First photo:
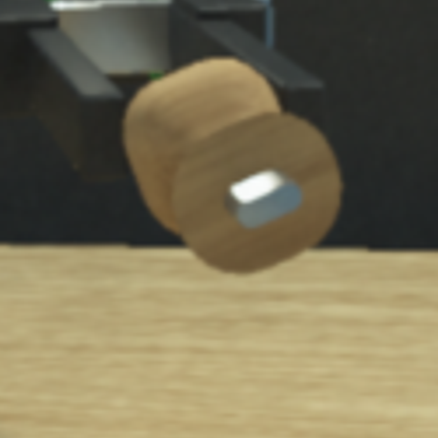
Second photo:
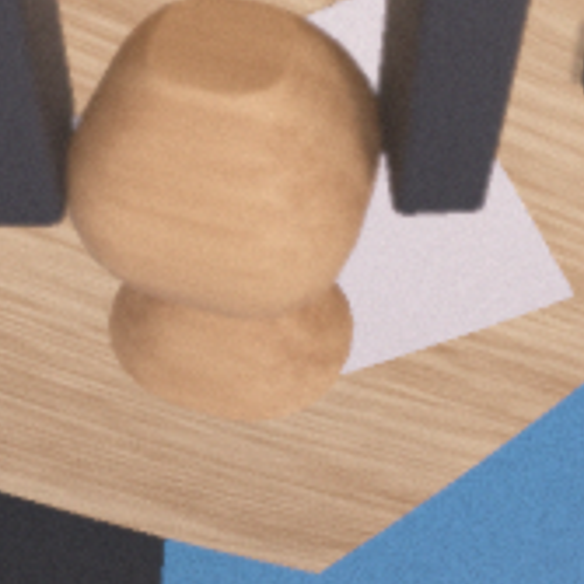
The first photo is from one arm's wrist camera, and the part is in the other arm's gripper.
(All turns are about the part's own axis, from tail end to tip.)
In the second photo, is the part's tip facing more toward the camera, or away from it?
away
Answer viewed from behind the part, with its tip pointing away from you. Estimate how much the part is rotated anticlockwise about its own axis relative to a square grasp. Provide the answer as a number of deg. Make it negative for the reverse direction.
-20
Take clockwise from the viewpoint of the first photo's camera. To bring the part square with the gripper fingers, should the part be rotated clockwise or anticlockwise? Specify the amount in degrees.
20 degrees clockwise
